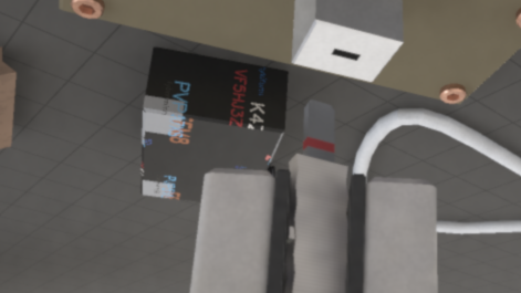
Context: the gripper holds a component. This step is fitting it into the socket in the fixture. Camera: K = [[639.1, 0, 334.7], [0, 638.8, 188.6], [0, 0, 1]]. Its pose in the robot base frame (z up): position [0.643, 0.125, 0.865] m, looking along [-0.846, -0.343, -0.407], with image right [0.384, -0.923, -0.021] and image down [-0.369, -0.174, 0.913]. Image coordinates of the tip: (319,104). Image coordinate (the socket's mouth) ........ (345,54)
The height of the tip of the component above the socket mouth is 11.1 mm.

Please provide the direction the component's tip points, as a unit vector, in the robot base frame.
[-0.05, 0.00, -1.00]
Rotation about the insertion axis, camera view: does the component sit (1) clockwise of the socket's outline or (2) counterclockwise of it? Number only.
1
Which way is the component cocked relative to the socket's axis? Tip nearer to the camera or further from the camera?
Further
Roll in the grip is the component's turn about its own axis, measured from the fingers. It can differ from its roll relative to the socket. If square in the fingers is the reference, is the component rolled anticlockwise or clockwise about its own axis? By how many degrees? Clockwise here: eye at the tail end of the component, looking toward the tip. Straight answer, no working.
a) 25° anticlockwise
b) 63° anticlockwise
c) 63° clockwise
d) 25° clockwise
d
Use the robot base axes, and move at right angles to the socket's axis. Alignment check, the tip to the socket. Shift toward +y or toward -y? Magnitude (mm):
-y, 4.5 mm
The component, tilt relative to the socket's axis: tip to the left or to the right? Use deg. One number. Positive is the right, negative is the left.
-1
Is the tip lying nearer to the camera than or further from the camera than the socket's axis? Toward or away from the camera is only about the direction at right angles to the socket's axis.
Nearer
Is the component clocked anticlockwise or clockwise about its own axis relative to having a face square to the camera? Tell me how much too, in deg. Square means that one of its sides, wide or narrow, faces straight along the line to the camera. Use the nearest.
Clockwise, 26°
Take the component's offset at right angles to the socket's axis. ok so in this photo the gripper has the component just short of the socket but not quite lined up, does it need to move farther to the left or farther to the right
farther to the right
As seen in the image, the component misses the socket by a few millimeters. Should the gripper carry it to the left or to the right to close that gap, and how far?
To the right, 4.3 mm
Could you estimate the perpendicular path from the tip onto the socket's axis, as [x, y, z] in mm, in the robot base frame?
[0.2, -4.5, 0.0]
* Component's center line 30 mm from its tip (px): (317,278)
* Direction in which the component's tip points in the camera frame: [0.00, -0.89, 0.45]
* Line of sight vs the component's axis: 56°
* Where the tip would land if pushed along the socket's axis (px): (321,48)
